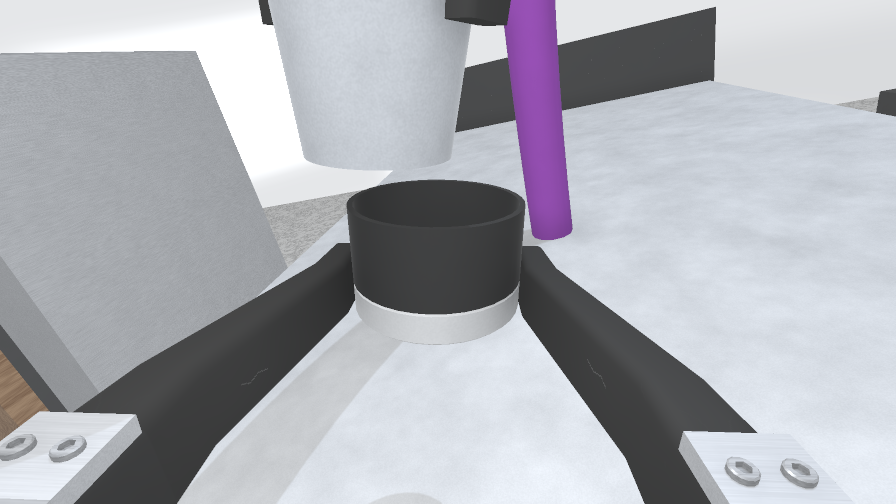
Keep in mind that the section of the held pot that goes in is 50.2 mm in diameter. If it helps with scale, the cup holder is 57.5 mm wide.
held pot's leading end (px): (379, 154)

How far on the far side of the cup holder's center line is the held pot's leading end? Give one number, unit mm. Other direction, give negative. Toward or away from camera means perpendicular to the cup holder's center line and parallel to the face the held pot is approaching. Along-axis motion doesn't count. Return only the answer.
7.5
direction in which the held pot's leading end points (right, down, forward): [-0.03, 0.91, 0.40]
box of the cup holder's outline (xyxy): [353, 180, 519, 227]
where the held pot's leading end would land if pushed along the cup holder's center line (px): (381, 195)

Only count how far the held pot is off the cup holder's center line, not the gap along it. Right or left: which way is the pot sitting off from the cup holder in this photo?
left

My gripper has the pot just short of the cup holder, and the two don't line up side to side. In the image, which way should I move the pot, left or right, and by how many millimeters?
Right, 19.3 mm
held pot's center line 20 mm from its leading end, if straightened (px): (375, 92)
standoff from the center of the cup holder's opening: 14.7 mm

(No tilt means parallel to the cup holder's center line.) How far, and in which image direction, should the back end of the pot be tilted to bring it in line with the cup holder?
2° to the left

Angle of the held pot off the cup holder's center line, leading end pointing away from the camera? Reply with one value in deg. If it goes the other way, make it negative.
1

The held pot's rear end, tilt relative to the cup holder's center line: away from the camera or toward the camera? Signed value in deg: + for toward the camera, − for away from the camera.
1
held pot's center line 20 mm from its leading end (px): (377, 92)
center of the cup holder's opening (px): (436, 199)
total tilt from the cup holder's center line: 2°
